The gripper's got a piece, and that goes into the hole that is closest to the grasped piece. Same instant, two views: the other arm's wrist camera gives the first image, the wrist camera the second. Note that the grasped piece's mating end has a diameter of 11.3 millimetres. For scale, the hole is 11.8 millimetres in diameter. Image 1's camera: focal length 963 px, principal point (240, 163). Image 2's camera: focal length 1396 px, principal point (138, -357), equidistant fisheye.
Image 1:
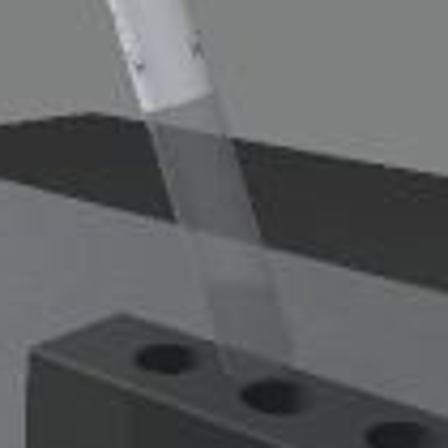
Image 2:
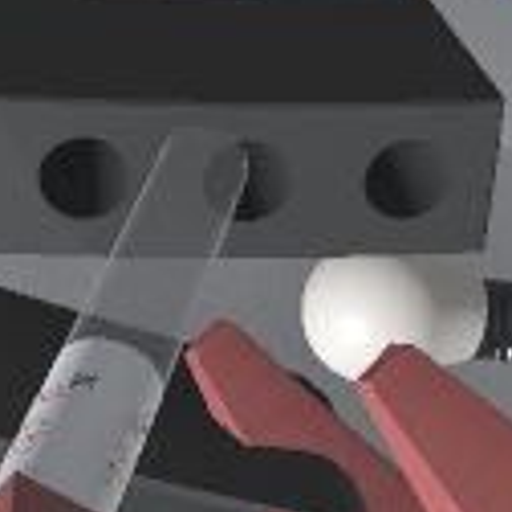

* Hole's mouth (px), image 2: (248, 181)
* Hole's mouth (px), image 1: (278, 396)

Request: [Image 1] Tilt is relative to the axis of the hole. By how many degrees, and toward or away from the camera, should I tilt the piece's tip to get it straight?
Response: 2 degrees, away from the camera.

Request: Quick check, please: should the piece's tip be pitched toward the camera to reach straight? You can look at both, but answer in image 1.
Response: No
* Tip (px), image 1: (261, 366)
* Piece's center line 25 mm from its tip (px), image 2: (155, 277)
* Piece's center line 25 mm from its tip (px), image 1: (214, 214)

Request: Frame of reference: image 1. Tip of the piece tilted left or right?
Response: Right
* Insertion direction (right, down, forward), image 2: [-0.05, -0.08, 1.00]

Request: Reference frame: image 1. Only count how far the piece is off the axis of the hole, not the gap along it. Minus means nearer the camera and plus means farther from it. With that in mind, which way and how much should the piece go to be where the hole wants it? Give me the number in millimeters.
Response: -6.5 mm

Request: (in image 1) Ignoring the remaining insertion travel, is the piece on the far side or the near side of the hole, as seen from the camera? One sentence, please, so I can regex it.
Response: It is on the far side.
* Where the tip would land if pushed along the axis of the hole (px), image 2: (204, 153)
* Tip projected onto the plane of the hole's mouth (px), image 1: (261, 377)
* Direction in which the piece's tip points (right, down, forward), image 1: [0.29, 0.95, 0.14]
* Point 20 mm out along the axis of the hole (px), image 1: (286, 268)
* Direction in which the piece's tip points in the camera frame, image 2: [0.27, -0.21, 0.94]
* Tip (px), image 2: (206, 159)

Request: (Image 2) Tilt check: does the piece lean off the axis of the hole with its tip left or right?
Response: Right

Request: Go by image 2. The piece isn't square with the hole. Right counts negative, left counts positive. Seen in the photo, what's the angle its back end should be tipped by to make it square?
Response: -20°

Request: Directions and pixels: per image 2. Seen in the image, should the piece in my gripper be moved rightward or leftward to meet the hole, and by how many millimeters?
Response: Rightward, 4.5 mm

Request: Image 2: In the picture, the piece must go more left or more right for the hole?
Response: More right
